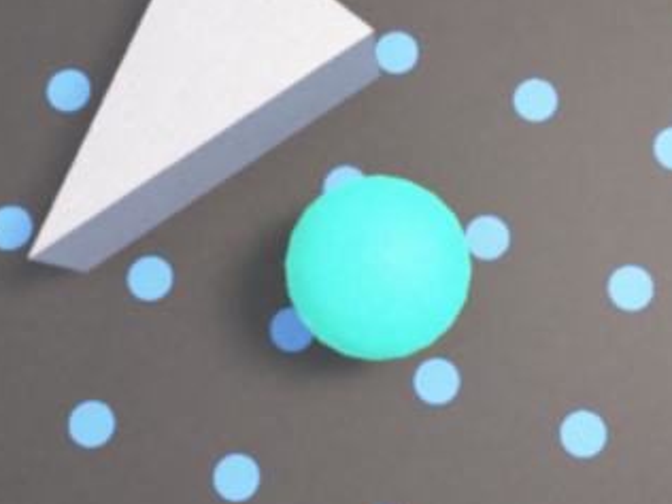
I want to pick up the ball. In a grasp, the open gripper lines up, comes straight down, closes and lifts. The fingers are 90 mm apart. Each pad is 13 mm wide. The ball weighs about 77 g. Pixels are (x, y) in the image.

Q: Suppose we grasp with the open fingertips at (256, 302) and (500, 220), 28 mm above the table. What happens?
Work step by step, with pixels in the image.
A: Way in: clear.
The fingers overlap it by 34 mm from their tips.
Width at the pads: 62 mm
Once gripped, the pads press on it head-on.
Weight: about 77 g
Center of mass: (378, 267), 2 mm horizontally from the middle of where it's gripped
The pads can hold that.
Answer: It's held firmly, and lifts cleanly.
